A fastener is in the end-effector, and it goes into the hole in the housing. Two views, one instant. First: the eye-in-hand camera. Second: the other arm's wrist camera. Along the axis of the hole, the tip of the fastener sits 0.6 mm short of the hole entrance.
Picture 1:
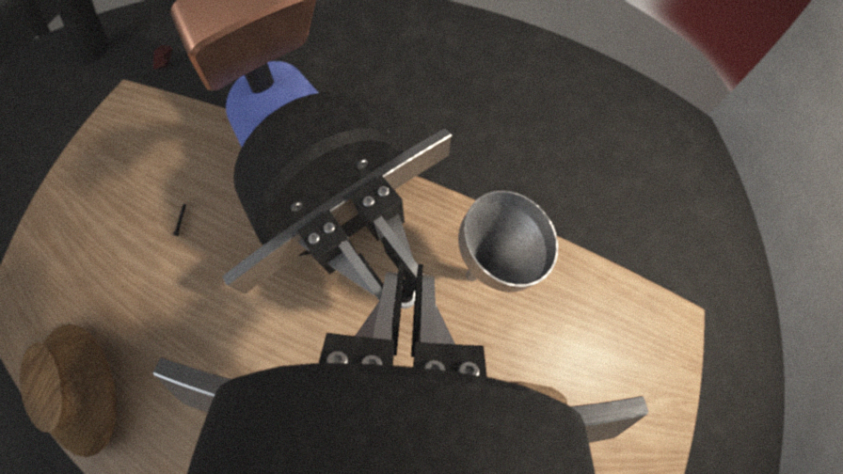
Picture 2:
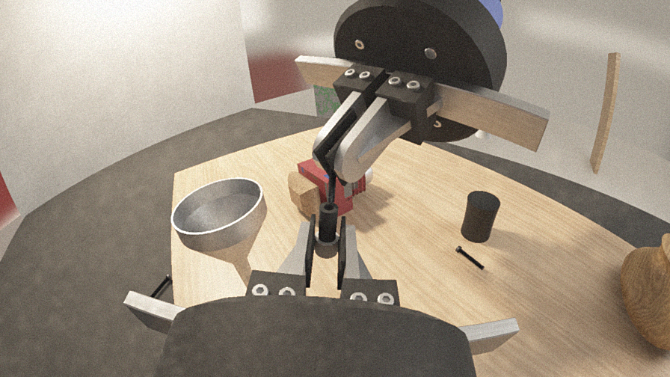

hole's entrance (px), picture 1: (404, 288)
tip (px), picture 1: (408, 295)
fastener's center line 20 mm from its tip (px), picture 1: (409, 286)
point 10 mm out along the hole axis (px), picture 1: (405, 283)
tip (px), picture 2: (330, 201)
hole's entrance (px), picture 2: (328, 207)
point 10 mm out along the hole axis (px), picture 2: (330, 185)
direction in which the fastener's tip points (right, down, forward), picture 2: [-0.06, 0.85, 0.52]
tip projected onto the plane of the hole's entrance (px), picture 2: (330, 202)
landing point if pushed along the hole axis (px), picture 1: (408, 296)

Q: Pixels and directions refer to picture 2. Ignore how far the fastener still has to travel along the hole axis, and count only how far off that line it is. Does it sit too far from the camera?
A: Yes.
